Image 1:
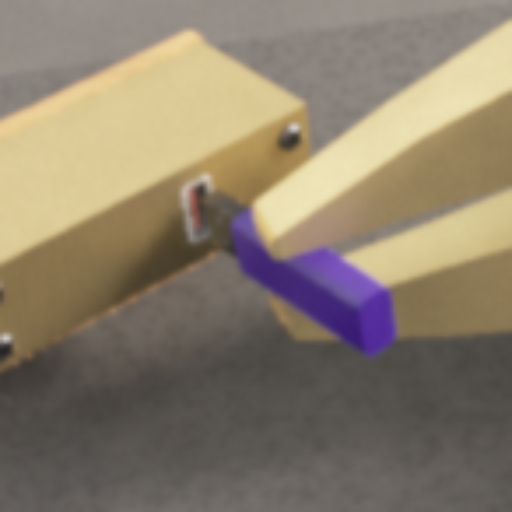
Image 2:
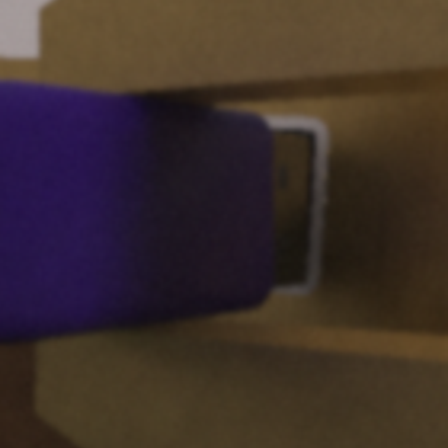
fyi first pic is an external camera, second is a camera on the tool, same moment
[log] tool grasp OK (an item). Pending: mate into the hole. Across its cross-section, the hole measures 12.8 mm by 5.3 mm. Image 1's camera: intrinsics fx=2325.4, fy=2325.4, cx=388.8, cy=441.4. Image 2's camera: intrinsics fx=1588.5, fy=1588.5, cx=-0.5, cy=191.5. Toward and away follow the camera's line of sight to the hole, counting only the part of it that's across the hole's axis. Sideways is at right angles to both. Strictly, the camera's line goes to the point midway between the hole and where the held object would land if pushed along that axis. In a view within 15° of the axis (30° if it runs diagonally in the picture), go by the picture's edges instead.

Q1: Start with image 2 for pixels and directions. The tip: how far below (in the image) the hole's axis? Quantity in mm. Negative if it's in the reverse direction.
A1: 0.5
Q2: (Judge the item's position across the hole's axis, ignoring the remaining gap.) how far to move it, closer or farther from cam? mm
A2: farther, 1.3 mm
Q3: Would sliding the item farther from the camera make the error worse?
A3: No
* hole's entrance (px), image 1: [199, 209]
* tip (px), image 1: [214, 214]
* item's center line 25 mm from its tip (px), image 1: [291, 265]
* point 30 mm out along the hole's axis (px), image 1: [290, 270]
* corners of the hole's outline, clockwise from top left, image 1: [186, 189], [206, 178], [213, 229], [193, 239]
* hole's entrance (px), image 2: [282, 204]
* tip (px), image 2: [282, 210]
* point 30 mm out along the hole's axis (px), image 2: [114, 203]
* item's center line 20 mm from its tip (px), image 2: [177, 211]
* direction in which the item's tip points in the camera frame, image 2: [0.52, 0.01, 0.85]
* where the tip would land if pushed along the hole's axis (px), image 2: [296, 210]
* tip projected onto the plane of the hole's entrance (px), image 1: [205, 208]
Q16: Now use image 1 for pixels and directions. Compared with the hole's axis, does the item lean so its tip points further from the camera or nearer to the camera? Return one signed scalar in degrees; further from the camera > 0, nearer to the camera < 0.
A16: 0
